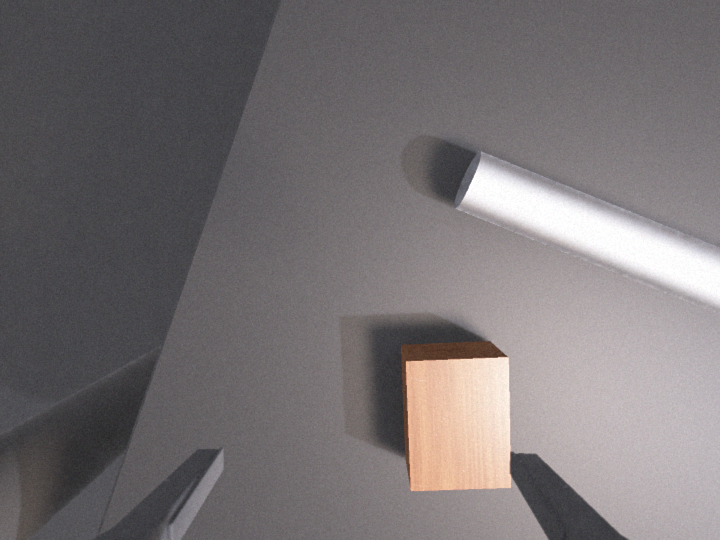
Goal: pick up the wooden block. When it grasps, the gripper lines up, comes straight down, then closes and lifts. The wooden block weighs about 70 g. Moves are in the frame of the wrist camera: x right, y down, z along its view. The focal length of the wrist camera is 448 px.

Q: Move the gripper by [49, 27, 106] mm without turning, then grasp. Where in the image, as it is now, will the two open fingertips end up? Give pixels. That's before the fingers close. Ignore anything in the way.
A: [384, 424] and [536, 426]

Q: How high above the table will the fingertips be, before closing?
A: 35 mm

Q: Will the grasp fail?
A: Yes.

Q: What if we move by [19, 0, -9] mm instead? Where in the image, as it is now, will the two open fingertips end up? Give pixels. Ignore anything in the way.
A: [287, 474] and [598, 478]

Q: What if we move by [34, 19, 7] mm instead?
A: [351, 515] and [622, 519]

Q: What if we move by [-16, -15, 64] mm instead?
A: [231, 356] and [417, 358]

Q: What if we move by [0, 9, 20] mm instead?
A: [243, 461] and [487, 464]
